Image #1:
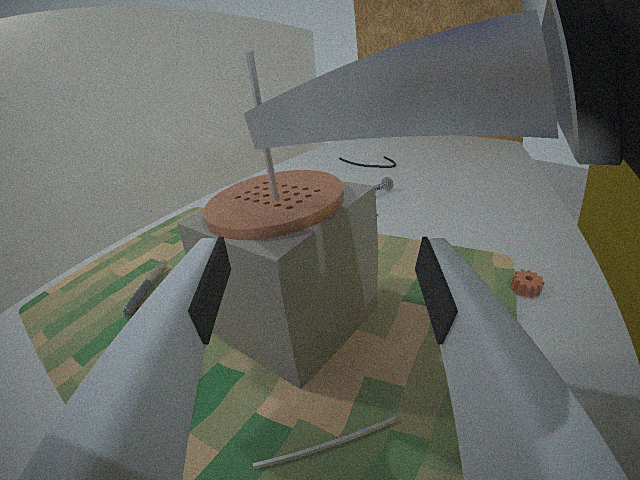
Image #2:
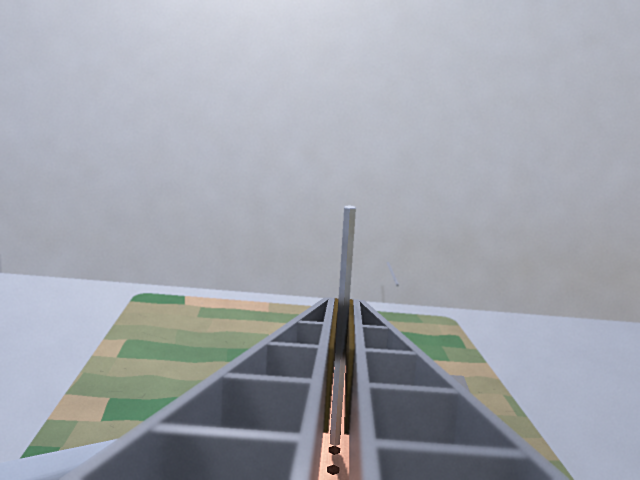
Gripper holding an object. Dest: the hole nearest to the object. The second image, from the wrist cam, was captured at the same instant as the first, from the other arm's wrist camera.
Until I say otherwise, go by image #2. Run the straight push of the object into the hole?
Yes. It's lined up and straight, so push it straight in.

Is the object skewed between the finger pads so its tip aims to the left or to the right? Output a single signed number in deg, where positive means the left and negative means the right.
0
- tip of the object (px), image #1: (276, 200)
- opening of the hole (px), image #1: (277, 205)
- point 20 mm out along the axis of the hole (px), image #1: (269, 166)
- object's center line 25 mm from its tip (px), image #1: (266, 151)
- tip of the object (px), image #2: (334, 442)
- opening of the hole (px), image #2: (334, 450)
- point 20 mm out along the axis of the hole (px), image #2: (338, 392)
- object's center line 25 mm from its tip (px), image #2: (339, 368)
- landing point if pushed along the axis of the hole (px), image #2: (334, 450)
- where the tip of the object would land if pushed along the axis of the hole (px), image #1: (277, 205)
